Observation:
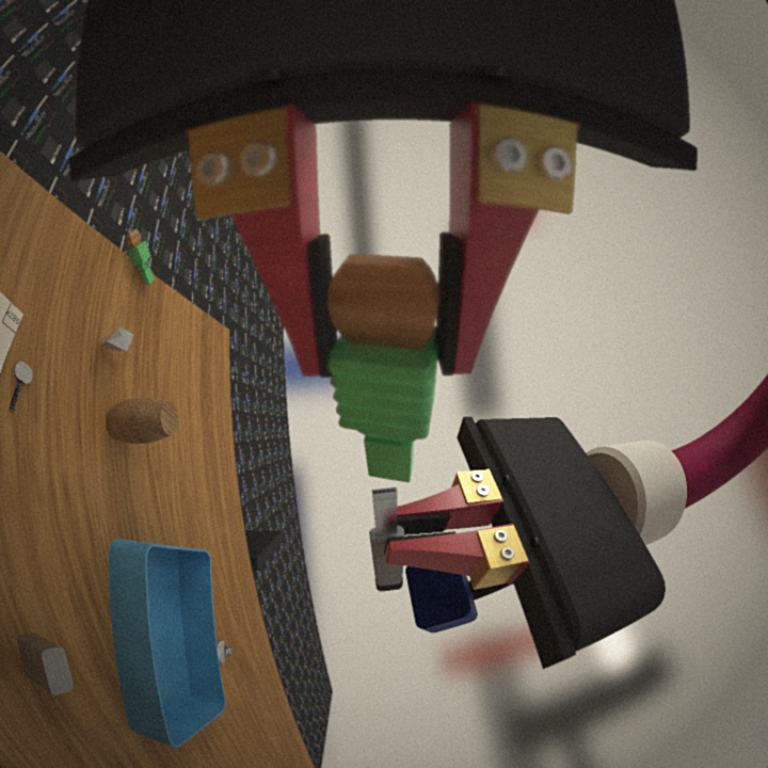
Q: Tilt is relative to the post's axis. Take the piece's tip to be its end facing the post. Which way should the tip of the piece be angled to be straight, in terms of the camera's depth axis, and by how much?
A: Toward the camera, 9°
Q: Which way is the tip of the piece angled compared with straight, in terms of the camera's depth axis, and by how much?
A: Away from the camera, 9°
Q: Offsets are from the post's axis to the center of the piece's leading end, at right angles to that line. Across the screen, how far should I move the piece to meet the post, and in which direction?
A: 2 mm to the left
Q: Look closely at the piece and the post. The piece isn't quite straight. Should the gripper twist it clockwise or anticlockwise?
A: anticlockwise
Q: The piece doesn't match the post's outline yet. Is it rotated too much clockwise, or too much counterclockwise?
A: It's rotated too much clockwise.
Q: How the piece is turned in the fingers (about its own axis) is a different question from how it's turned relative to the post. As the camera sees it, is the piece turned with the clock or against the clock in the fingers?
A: with
